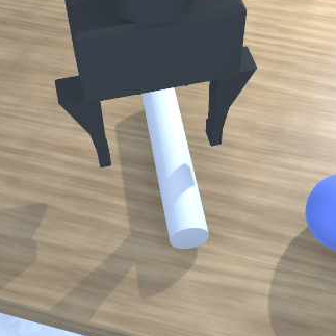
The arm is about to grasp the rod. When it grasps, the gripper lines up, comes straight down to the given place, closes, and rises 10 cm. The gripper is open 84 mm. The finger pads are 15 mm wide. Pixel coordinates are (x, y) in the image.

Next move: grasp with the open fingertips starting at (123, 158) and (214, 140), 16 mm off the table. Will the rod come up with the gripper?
Yes
